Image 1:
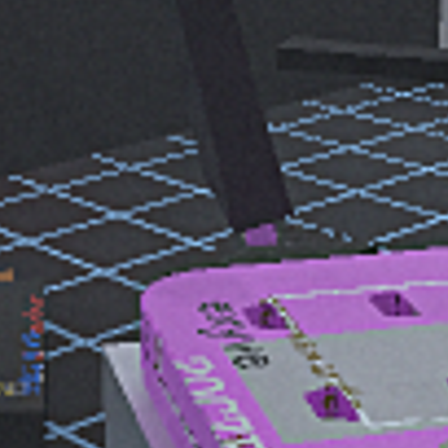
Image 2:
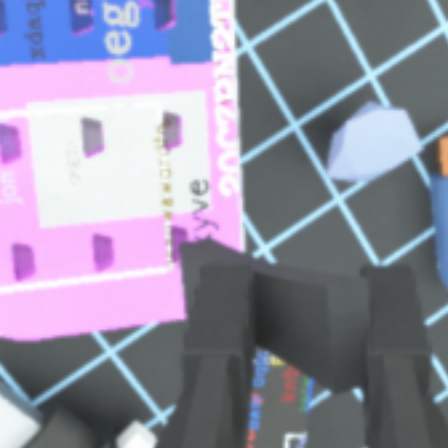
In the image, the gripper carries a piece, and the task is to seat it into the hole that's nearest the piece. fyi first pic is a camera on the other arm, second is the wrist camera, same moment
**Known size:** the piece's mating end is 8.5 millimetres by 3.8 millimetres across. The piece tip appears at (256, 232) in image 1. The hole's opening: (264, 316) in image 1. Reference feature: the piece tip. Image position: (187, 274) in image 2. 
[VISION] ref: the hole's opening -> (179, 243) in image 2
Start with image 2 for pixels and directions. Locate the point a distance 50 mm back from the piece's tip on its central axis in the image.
(300, 316)
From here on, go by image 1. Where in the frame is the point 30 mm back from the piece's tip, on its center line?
(204, 33)
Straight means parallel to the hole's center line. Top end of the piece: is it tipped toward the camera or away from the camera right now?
toward
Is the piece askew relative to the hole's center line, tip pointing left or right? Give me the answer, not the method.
right
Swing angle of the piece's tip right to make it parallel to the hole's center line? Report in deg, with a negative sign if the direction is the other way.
-13
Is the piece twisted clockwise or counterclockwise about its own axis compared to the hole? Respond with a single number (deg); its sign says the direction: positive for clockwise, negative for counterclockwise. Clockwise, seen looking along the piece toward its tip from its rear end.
1
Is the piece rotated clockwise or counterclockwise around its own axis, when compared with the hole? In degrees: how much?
clockwise, 1°
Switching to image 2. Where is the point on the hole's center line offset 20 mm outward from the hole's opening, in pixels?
(191, 273)
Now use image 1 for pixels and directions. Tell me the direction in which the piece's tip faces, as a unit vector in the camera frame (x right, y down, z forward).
[0.27, 0.81, 0.52]
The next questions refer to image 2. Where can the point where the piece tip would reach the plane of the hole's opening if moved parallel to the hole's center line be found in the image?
(181, 258)
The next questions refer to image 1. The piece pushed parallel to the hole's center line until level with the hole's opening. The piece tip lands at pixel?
(255, 306)
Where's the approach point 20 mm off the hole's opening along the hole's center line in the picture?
(265, 172)
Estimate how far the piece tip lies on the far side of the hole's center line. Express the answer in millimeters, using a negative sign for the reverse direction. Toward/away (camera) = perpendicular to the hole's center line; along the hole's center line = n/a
3.7
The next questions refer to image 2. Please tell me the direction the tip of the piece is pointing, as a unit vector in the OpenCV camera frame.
[-0.52, -0.04, 0.85]
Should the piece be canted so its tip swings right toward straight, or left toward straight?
Right
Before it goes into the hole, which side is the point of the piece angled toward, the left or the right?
It's angled toward the left.
